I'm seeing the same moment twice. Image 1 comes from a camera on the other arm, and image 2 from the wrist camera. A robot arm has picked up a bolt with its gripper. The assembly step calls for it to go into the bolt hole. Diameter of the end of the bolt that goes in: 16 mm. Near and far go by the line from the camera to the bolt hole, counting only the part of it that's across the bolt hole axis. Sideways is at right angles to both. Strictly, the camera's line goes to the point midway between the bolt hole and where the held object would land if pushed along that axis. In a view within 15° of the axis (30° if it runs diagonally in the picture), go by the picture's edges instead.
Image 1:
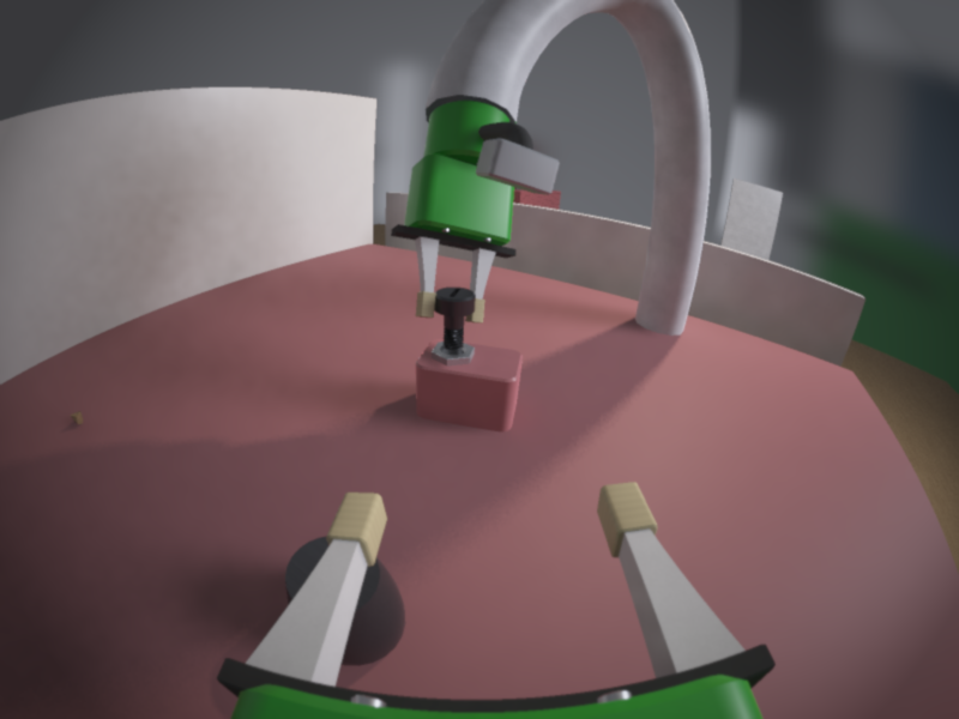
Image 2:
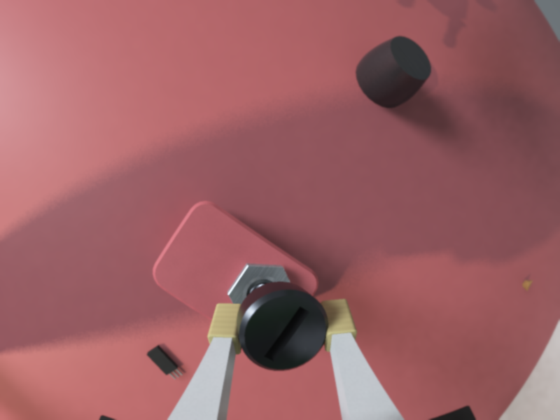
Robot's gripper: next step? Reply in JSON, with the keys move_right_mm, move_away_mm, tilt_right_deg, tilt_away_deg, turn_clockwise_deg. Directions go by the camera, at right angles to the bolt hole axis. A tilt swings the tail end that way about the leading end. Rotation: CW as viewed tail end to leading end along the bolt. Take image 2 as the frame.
{"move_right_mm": -0.1, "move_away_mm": -0.1, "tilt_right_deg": 0, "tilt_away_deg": 0, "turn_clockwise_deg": 0}
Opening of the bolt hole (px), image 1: [453, 349]
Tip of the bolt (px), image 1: [453, 346]
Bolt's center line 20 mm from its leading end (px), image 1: [453, 322]
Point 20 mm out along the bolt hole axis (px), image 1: [454, 325]
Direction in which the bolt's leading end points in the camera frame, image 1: [-0.07, 0.88, 0.47]
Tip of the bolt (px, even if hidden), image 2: [264, 297]
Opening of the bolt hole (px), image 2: [263, 296]
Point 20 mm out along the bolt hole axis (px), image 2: [270, 309]
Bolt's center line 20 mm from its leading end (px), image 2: [272, 311]
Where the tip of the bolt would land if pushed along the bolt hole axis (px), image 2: [263, 296]
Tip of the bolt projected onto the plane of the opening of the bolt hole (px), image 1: [453, 349]
